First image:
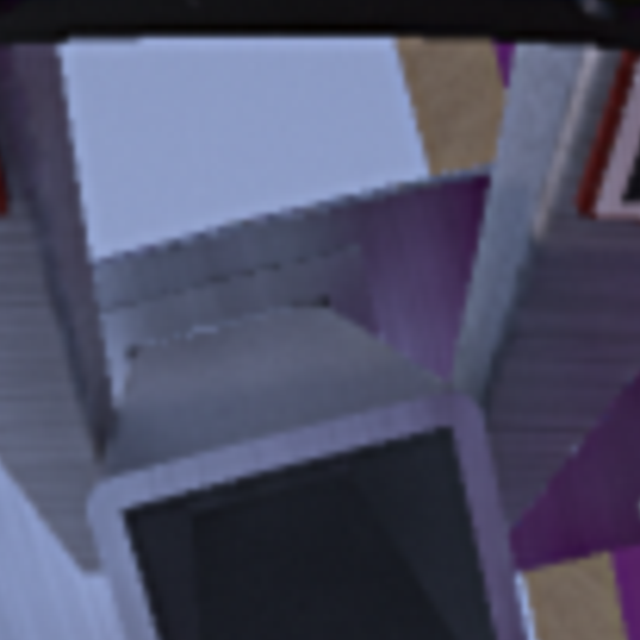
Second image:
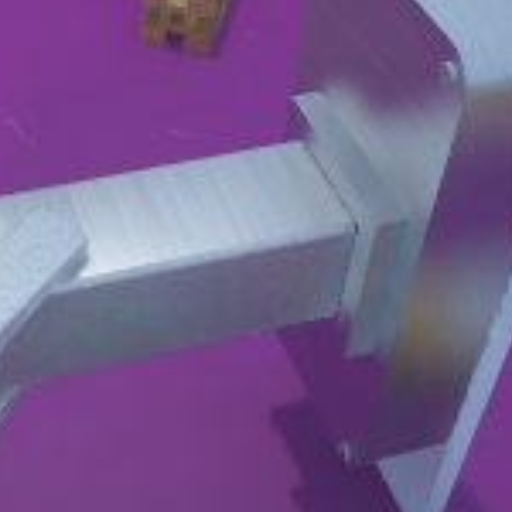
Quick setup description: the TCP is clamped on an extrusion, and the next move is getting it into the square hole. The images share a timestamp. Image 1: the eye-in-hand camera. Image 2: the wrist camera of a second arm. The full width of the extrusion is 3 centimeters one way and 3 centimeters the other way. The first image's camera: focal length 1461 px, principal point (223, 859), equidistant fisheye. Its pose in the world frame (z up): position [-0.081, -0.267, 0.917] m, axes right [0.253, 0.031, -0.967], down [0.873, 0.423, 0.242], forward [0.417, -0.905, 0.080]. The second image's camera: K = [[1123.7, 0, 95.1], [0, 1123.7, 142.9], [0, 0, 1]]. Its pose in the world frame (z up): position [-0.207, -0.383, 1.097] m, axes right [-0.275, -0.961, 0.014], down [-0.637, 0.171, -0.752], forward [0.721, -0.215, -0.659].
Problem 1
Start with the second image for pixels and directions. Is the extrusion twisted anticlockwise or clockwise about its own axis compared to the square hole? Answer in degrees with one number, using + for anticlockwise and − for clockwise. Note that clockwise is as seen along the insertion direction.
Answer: 0.0
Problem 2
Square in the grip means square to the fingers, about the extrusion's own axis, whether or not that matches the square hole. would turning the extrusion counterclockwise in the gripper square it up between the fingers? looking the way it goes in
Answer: no
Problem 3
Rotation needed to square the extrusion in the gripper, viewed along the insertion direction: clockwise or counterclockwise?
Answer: Clockwise
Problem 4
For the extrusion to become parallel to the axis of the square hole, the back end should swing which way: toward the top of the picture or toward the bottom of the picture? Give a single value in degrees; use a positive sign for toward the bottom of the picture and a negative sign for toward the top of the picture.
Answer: -0.1
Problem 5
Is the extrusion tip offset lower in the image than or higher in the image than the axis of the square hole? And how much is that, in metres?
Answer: 0.000 m
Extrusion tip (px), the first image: (253, 421)
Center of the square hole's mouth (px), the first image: (252, 421)
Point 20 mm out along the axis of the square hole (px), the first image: (260, 442)
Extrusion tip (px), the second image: (316, 227)
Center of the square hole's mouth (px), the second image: (317, 226)
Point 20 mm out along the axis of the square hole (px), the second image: (235, 243)
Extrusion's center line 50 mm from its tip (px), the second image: (107, 270)
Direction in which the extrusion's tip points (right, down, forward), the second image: [0.96, -0.17, 0.22]
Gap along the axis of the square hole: 0.000 m
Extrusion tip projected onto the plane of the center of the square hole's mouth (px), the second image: (317, 227)
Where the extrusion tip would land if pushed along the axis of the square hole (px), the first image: (253, 421)
